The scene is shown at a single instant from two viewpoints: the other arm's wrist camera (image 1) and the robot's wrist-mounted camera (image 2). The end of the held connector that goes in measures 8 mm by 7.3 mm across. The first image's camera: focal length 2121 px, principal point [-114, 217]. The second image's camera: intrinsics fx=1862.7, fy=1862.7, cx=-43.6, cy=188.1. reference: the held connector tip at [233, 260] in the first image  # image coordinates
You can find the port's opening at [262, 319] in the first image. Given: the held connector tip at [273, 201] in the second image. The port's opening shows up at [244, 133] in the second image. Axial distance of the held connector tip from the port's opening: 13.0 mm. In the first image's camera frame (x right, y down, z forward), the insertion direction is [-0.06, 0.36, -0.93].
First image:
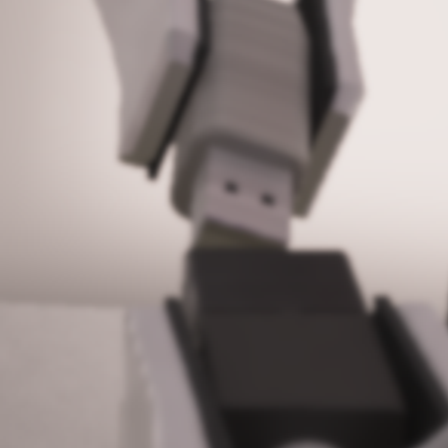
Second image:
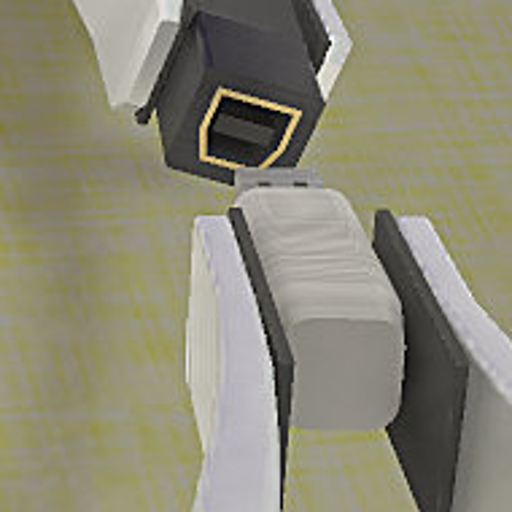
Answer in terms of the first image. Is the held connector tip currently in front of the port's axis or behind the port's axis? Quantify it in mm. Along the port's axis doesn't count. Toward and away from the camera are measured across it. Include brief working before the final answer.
The first image: leading end at [233, 260], port at [262, 319]
The second image: leading end at [273, 201], port at [244, 133]
Let g be the gap along the axis, d the offset away from the first image's camera, and s the offset to the right in the first image
s ≈ -1.2 mm
In the first image it looks 5.8 mm out along the axis: 0.42 g - 0.91 d - 0.01 s = 5.8
In the second image it looks 7.4 mm out along the axis: 0.52 g + 0.55 d - 0.65 s = 7.4
Solving: g = 13.1 mm, d = -0.3 mm
Answer: In front, 0.3 mm

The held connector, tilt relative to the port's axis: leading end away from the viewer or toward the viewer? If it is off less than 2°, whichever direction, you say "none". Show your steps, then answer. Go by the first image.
Leading end at [233, 260]
30 mm back along its center line: [242, 91]
If it were straight, that would be at [207, 149]
The difference has a component of 51.0 px toward the viewer
At about 9.25 px/mm, that's 51.0 / 9.25 = 5.5 mm
Its rear end leans asin(5.5 / 30) = 11° that way, so its leading end points away from the viewer
Answer: Away

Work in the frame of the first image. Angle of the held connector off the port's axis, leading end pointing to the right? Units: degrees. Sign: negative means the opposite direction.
-9

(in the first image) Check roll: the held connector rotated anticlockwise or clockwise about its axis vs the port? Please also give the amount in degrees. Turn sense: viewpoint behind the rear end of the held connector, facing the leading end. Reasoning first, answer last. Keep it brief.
Across its leading end, its midline runs from [191, 246] to [275, 274]
Matched to the port, that would run from [188, 257] to [278, 263]
So it's rolled about 18° anticlockwise
Answer: Anticlockwise, 18°

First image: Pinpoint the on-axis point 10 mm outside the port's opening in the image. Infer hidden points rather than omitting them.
[251, 273]

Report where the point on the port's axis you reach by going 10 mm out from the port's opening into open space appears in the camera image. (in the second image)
[257, 183]

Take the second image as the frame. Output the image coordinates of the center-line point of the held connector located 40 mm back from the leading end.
[335, 360]

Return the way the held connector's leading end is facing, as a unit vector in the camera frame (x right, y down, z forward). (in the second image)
[0.04, -0.31, 0.95]

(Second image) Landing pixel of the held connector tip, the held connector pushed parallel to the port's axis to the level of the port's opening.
[255, 136]

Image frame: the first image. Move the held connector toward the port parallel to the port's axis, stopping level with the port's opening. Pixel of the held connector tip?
[247, 318]
